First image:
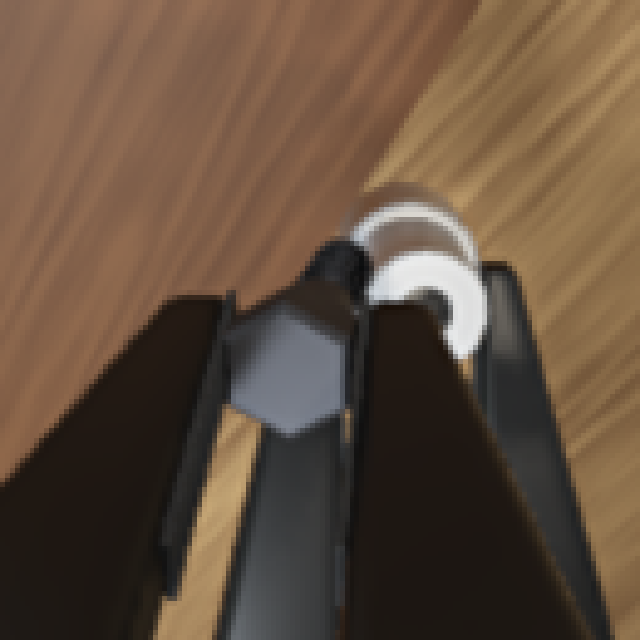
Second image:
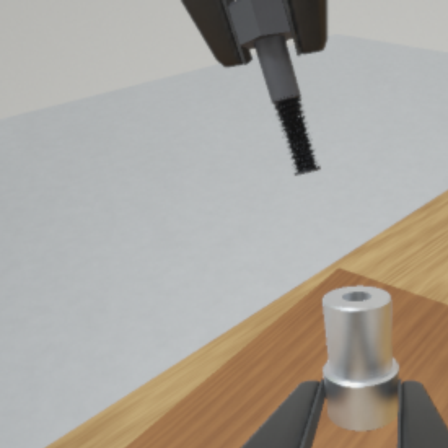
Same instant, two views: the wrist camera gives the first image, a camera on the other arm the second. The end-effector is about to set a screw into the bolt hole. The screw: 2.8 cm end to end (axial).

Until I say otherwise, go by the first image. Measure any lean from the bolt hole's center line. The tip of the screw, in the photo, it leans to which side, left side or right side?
right

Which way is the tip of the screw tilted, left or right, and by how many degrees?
Right, 11.3 degrees

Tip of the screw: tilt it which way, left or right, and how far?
11.3° to the left

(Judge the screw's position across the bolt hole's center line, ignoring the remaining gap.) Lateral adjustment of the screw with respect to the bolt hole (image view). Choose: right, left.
Right

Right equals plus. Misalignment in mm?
-7 mm

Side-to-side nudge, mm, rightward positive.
7 mm

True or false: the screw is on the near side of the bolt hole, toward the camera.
True

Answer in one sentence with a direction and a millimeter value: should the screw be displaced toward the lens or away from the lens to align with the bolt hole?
It should be displaced 14 mm away from the lens.
